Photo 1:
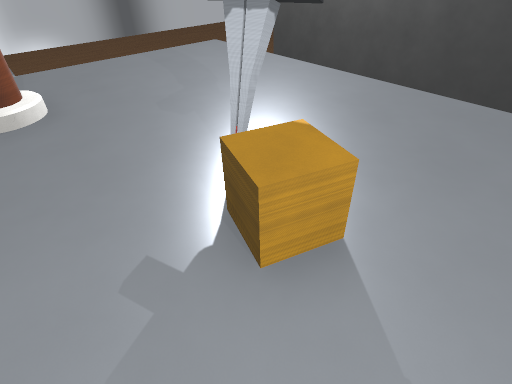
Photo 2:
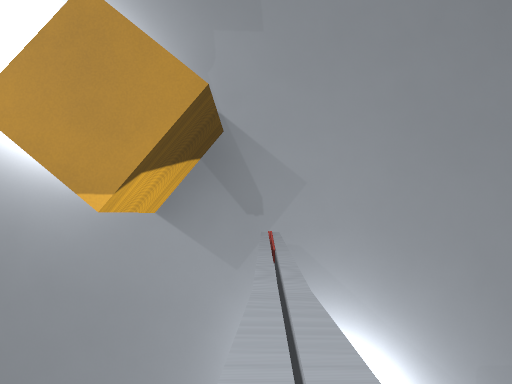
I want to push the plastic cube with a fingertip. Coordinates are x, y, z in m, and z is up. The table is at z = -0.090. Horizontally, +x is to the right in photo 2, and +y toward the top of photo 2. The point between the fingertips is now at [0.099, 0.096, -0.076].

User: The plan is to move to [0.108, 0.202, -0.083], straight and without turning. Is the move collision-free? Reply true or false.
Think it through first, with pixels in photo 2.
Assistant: Path of the gripper's tip: [269, 237] to [284, 42]
Height above the table: 0.014 m to 0.007 m
Nothing is in the way.
Answer: true
